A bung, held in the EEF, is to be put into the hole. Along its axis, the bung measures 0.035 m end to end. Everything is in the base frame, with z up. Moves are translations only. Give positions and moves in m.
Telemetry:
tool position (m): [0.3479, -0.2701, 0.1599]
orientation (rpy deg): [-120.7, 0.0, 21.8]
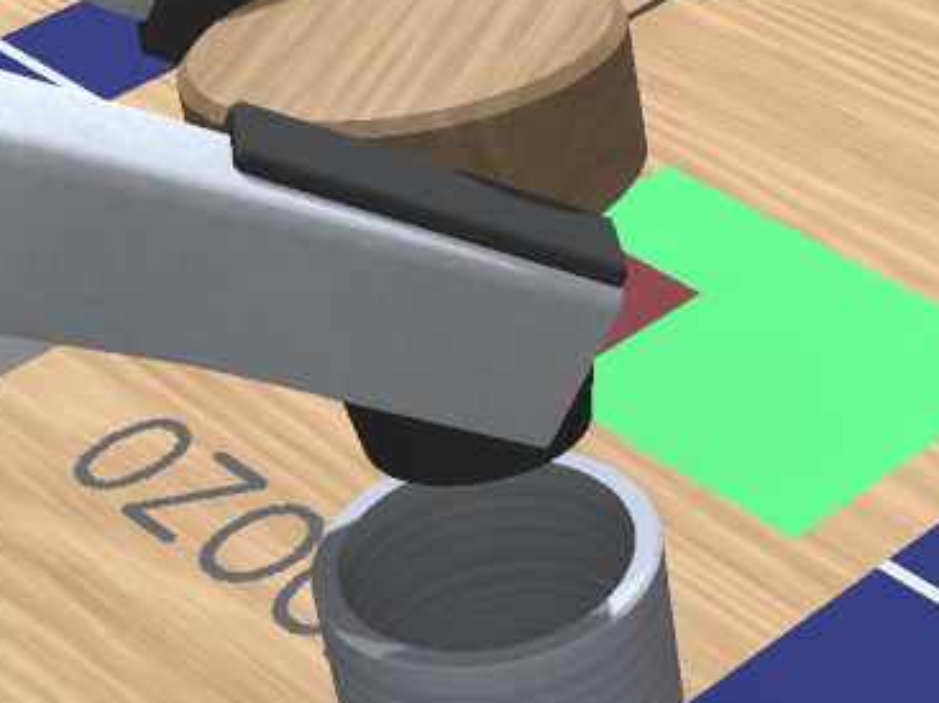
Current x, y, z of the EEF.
[0.3479, -0.2701, 0.1599]
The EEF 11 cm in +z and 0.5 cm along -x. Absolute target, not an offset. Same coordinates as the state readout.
[0.3429, -0.2701, 0.2699]
